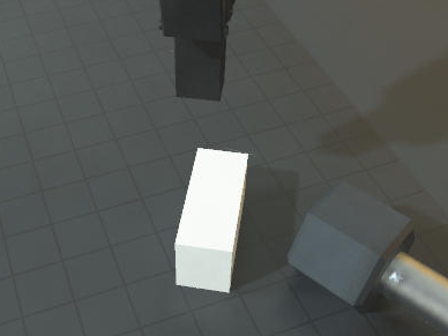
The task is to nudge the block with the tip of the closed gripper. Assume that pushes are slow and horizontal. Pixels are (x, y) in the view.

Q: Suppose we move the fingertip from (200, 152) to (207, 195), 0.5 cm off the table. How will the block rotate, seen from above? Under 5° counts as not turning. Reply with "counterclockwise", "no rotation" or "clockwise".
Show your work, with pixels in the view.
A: In the view, it goes mostly down.
The center of mass is at (213, 218). Projected to the push's height, it's at (212, 233).
The push's line passes through the center of mass.
Pushing down, through the center of mass, slides it with almost no turn.
Answer: no rotation
